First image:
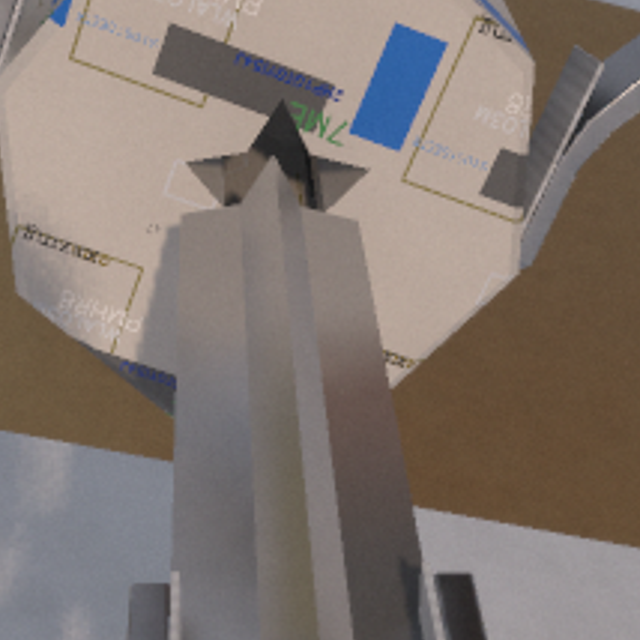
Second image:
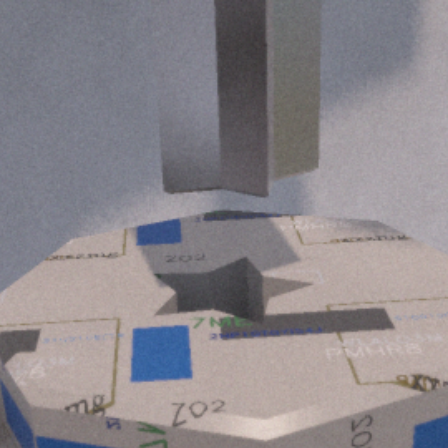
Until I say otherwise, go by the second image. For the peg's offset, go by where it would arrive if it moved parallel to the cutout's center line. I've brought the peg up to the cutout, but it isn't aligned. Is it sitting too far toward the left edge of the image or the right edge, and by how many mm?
The right edge, 1.7 mm
